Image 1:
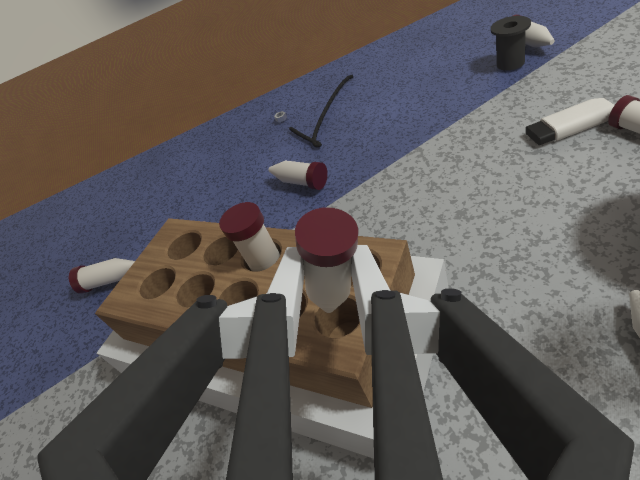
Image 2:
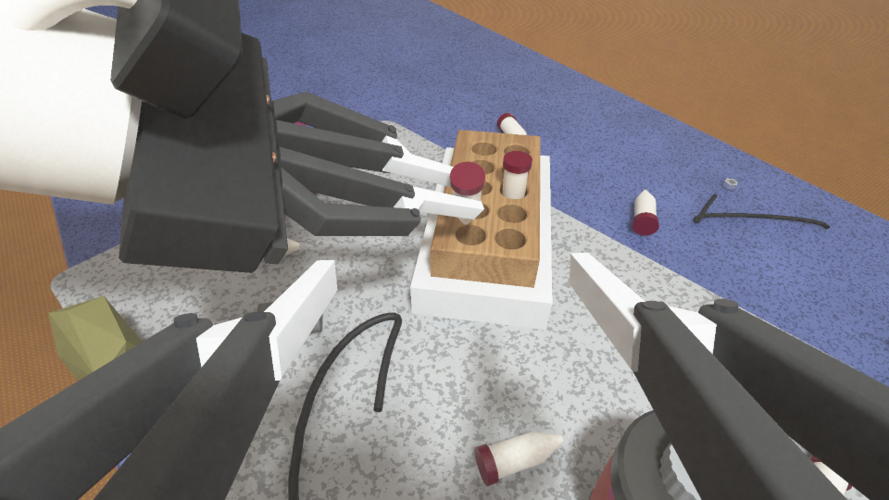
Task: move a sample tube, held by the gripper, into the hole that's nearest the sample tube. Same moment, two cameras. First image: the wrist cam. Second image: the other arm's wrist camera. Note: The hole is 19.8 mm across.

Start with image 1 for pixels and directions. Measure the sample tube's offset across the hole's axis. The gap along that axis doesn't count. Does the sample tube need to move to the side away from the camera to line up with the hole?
Yes
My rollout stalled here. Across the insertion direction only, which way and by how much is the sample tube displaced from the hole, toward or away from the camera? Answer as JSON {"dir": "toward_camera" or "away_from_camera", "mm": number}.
{"dir": "toward_camera", "mm": 3}
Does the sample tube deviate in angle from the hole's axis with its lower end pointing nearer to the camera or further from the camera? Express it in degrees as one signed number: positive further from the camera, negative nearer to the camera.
10
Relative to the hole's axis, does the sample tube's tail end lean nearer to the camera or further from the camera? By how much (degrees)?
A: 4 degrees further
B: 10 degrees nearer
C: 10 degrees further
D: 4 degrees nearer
B
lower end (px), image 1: [328, 308]
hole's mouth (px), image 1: [337, 315]
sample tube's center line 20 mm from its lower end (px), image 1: [327, 279]
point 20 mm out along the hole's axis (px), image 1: [323, 285]
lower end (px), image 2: [465, 221]
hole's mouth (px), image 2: [470, 233]
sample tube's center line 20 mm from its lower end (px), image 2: [466, 203]
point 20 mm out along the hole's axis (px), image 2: [472, 209]
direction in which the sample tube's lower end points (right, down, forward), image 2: [0.02, 0.50, 0.87]
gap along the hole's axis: 10 mm
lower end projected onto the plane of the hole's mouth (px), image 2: [465, 233]
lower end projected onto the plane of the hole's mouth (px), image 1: [335, 322]
